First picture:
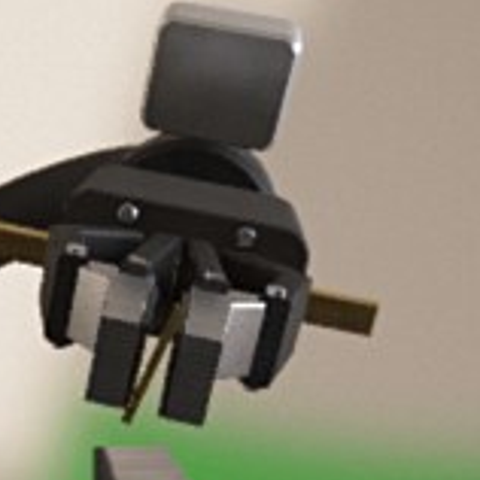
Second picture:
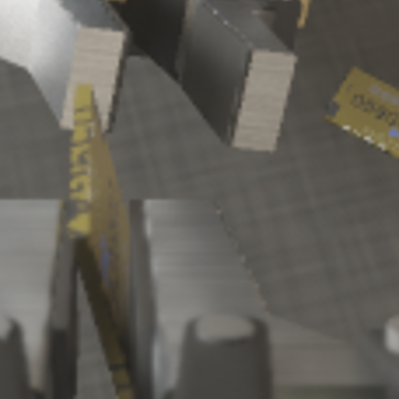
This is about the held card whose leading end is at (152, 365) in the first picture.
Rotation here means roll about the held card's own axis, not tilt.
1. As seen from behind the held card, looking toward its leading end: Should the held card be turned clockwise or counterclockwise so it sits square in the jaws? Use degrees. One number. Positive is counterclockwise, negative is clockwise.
-12.9
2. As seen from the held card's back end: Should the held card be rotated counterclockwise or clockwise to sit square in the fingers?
clockwise
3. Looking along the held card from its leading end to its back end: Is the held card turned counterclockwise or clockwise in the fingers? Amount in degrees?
clockwise, 12.9°
